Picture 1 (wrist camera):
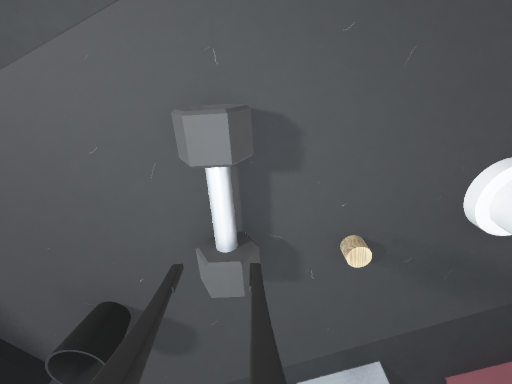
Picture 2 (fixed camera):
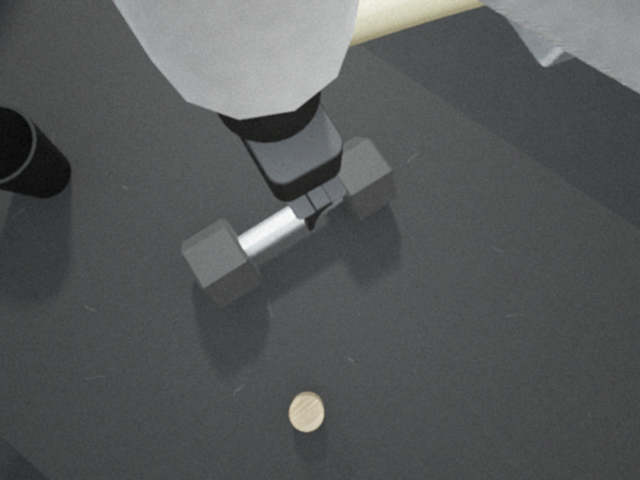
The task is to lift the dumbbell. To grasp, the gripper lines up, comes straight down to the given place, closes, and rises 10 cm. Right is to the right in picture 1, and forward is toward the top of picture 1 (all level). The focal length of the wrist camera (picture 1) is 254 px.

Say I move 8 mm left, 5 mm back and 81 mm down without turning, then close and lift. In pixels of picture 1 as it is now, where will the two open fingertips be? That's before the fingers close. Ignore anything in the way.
(197, 215) and (243, 214)

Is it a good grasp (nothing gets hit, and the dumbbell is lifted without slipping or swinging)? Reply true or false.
false
